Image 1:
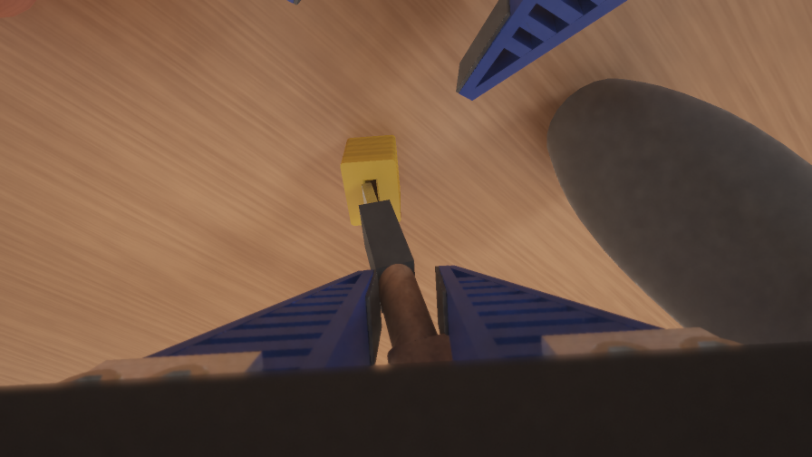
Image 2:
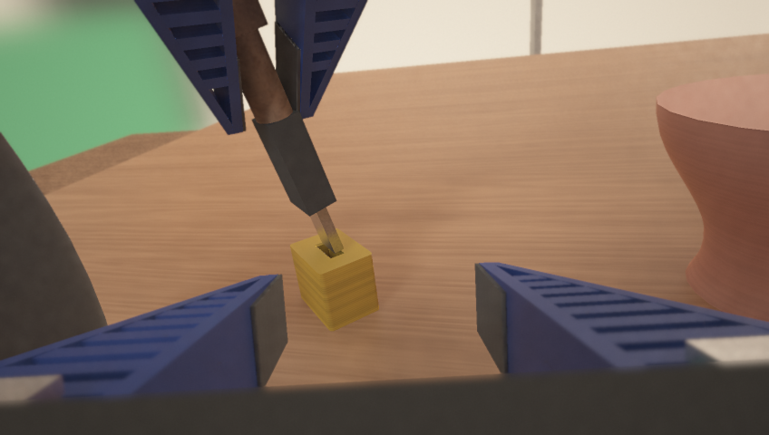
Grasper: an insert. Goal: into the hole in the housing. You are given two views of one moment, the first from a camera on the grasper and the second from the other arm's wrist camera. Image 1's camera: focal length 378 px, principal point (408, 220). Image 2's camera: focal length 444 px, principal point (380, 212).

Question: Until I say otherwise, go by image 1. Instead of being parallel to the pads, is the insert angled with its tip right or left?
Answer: Left
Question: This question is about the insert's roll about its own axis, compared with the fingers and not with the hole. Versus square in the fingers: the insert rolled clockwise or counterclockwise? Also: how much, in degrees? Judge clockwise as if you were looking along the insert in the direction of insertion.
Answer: 0 degrees
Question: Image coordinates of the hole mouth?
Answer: (372, 194)
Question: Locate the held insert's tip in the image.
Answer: (367, 195)
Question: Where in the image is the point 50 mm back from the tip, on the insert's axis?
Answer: (399, 295)
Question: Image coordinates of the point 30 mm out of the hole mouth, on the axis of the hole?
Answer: (366, 247)
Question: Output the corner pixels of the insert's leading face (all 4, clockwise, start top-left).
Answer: (361, 184), (370, 182), (373, 206), (364, 208)
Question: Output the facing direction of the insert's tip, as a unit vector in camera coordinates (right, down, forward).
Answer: [-0.25, -0.56, 0.79]
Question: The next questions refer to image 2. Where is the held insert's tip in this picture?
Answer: (333, 246)
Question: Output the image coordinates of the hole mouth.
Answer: (329, 249)
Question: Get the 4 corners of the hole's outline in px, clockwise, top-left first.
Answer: (316, 245), (327, 241), (342, 253), (331, 257)
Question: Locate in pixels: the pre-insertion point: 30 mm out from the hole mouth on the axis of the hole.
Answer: (313, 163)
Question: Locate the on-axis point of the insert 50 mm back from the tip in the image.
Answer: (270, 106)
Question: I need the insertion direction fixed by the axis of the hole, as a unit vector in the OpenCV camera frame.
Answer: [0.11, 0.91, 0.40]
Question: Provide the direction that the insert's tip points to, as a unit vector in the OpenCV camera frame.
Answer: [0.31, 0.83, 0.47]
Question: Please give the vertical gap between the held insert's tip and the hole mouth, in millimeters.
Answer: 0.6 mm
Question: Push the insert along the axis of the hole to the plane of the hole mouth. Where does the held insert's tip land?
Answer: (333, 247)
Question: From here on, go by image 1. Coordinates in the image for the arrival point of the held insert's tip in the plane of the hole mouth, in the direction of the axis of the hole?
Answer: (367, 194)
